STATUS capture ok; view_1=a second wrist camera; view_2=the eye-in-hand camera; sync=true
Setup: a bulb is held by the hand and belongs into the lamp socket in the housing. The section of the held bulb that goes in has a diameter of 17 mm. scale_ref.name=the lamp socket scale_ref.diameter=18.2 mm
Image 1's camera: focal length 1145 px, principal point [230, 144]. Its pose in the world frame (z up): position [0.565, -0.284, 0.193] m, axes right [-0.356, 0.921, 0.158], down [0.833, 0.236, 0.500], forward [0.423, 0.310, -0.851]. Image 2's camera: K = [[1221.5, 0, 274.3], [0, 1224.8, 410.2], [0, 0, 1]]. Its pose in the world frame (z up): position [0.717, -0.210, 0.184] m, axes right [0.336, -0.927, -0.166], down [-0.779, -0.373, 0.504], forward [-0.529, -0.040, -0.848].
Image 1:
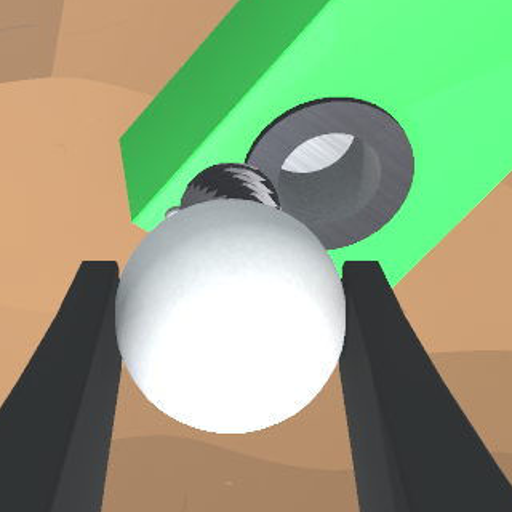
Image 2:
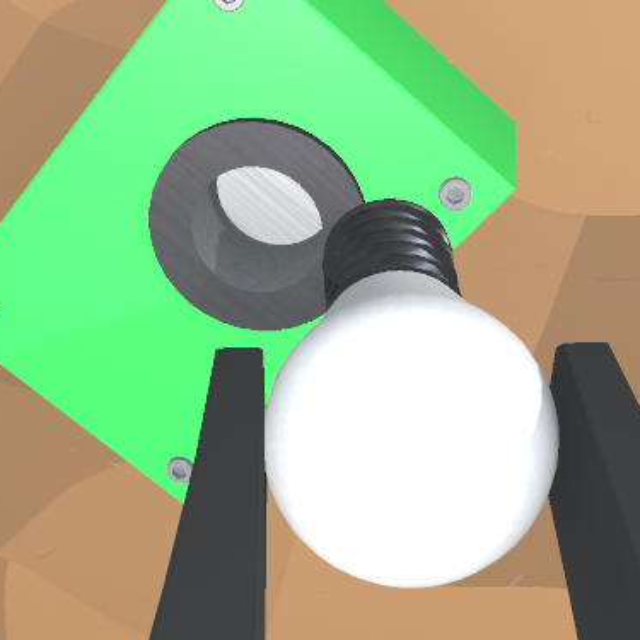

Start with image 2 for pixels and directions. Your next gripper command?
Tilt the bulb's tail end 12 degrees left and 7 degrees closer to the camera, pivoting on its leading end. Shift the bulb 17 mm left and 6 mm farther from the camera. Then slide it straight in.
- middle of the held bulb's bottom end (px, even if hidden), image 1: [230, 206]
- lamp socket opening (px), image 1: [329, 179]
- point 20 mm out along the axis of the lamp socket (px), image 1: [359, 246]
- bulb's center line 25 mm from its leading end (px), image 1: [230, 275]
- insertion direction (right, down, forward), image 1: [-0.16, -0.50, 0.85]
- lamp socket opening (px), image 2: [256, 231]
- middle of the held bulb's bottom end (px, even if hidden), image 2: [386, 251]
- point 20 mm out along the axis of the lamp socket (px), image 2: [227, 293]
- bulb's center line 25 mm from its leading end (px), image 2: [400, 372]
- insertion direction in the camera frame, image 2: [0.17, -0.50, 0.85]
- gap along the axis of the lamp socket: 5 mm
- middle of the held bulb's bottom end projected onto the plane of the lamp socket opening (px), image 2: [389, 235]
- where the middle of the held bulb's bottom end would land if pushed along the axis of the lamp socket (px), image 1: [225, 189]
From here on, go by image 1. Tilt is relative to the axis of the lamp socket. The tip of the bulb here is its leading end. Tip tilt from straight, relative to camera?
12° away from the camera.
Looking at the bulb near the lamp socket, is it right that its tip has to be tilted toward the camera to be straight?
Yes
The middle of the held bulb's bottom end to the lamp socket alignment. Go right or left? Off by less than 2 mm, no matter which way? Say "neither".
right
